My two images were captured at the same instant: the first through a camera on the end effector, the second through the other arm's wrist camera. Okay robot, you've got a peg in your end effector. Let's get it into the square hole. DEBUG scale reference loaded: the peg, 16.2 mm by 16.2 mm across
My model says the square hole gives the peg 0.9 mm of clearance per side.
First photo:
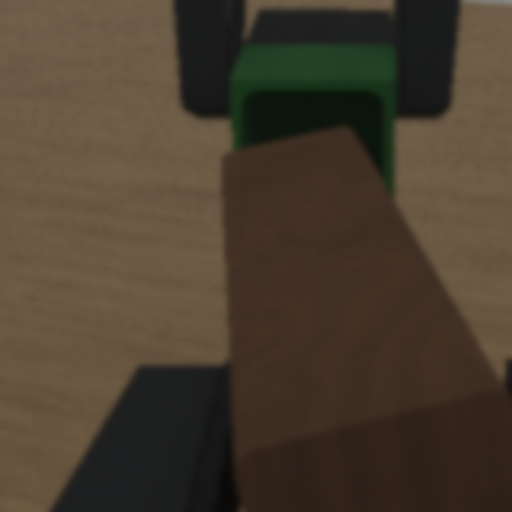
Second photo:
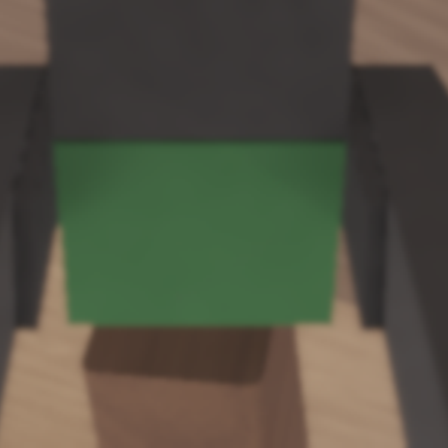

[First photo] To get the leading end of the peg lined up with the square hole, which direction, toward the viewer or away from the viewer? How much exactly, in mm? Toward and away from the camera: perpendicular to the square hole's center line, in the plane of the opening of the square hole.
toward, 1.7 mm
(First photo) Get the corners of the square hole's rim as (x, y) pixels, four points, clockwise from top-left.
(241, 89), (384, 90), (384, 226), (243, 226)
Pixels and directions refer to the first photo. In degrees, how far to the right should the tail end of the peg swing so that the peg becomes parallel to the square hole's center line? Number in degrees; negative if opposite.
-5.5
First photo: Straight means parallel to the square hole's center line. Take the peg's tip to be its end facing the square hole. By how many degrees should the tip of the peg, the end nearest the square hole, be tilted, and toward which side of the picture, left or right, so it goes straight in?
5.5° to the right
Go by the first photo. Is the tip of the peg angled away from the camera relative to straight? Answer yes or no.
yes
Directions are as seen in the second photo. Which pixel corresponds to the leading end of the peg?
(187, 305)
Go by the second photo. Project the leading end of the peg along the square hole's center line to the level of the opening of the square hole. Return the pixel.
(186, 202)
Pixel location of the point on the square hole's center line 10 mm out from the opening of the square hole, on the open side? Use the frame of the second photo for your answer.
(199, 295)
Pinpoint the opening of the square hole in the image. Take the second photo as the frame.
(199, 217)
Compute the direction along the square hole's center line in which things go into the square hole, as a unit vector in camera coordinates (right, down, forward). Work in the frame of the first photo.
[-0.03, -0.19, 0.98]
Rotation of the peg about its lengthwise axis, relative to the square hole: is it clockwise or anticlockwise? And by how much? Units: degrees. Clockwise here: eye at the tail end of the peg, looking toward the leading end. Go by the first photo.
anticlockwise, 11.2°
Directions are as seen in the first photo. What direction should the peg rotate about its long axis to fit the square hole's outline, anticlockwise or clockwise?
clockwise
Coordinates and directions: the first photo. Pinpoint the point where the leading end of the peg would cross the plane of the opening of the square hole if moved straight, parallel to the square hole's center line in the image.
(304, 170)
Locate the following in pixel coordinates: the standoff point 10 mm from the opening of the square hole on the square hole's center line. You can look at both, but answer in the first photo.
(310, 183)
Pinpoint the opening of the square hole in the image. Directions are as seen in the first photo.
(313, 158)
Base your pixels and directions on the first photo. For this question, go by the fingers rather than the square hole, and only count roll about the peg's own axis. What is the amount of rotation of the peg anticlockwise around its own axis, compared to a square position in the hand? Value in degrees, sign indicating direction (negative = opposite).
11.6
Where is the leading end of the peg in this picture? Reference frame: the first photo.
(299, 205)
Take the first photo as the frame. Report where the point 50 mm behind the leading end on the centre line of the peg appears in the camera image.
(336, 331)
